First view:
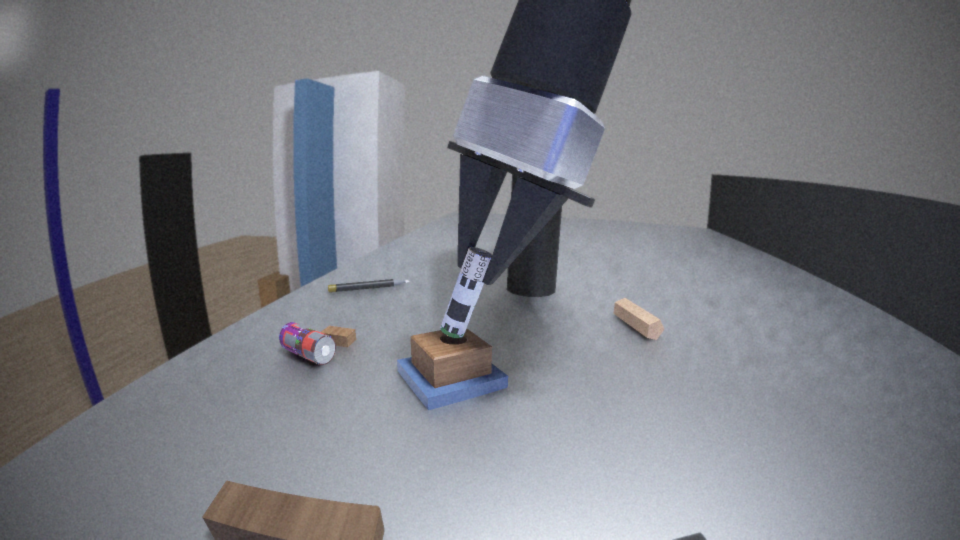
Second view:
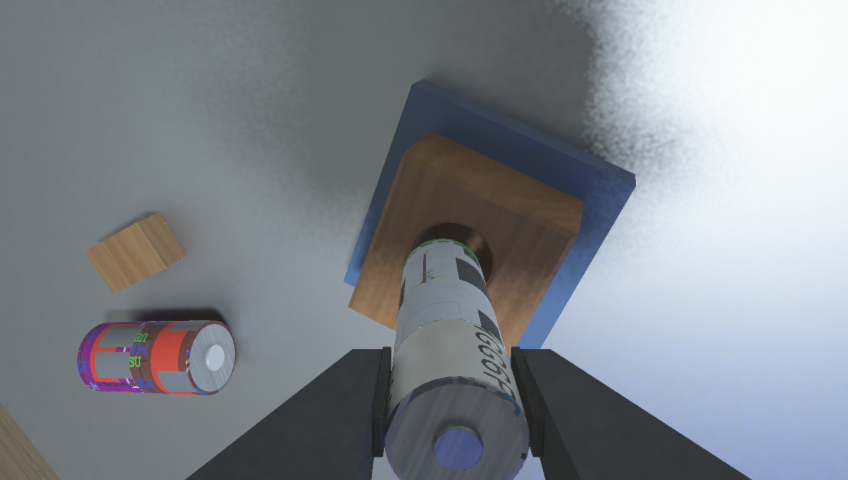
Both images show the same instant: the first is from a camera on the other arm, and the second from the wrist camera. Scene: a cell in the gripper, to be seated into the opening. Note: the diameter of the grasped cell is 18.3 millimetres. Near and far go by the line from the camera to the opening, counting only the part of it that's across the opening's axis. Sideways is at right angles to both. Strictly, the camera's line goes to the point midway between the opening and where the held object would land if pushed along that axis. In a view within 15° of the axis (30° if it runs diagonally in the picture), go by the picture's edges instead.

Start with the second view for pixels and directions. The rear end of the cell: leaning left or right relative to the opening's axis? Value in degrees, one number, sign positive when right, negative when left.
11
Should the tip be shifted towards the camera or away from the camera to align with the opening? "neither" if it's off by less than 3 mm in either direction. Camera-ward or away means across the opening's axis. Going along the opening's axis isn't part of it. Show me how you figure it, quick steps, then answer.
The second view: tip at [441, 276], opening at [452, 261]
The first view: tip at [451, 331], opening at [453, 338]
Let g be the gap along the axis, d the offset away from the second view's camera, and s the offset to the right in the second view
s ≈ -0.3 mm
In the second view it looks 4.1 mm out along the axis: 0.48 g + 0.88 d = 4.1
In the first view it looks 5.2 mm out along the axis: 0.91 g - 0.14 d - 0.39 s = 5.2
Solving: g = 5.8 mm, d = 1.5 mm
Answer: neither
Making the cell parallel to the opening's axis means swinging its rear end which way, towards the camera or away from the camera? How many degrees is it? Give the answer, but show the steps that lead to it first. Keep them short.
Tip at [441, 276]
50 mm back along its center line: [451, 383]
If it were straight, that would be at [356, 414]
The difference has a component of 64.4 px towards the camera
At about 4.96 px/mm, that's 64.4 / 4.96 = 13.0 mm
Its rear end leans asin(13.0 / 50) = 15° that way, so its tip points away from the camera
Answer: 15° away
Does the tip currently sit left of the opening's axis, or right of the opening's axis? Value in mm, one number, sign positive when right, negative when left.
-0.3
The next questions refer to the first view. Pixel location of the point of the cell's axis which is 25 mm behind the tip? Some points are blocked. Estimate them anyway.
[462, 302]
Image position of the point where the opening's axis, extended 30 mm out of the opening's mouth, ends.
[453, 300]
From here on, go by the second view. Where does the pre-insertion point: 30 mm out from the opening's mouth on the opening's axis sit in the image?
[413, 325]
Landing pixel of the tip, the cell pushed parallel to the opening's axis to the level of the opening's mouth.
[448, 265]
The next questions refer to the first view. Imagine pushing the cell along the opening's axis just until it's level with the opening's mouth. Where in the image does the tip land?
[451, 338]
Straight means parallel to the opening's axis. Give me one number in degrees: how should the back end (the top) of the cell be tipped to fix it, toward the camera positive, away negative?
-6°
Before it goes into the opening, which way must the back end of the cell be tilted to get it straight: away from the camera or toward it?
The back end must be tilted 6° away from the camera.
